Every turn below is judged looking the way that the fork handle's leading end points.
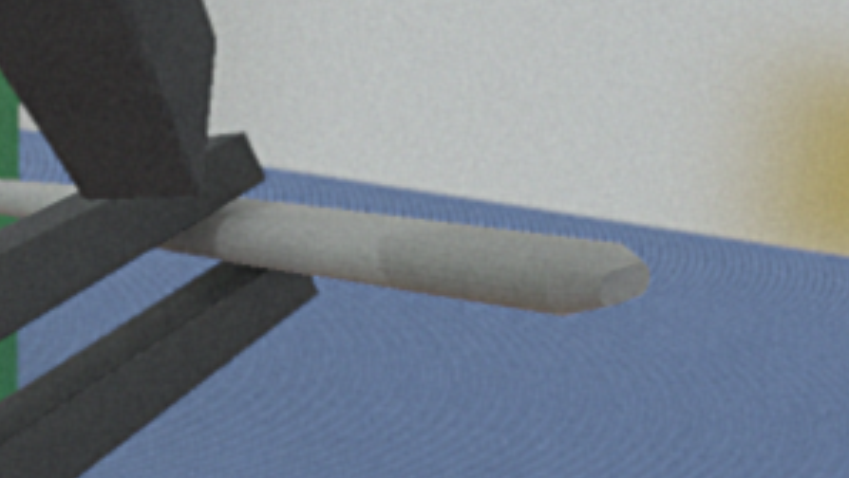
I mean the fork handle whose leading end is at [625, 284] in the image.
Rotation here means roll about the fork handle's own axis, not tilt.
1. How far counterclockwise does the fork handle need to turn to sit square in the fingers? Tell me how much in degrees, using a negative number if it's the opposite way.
-18
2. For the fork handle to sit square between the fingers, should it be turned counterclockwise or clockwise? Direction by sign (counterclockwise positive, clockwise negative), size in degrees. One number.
-18
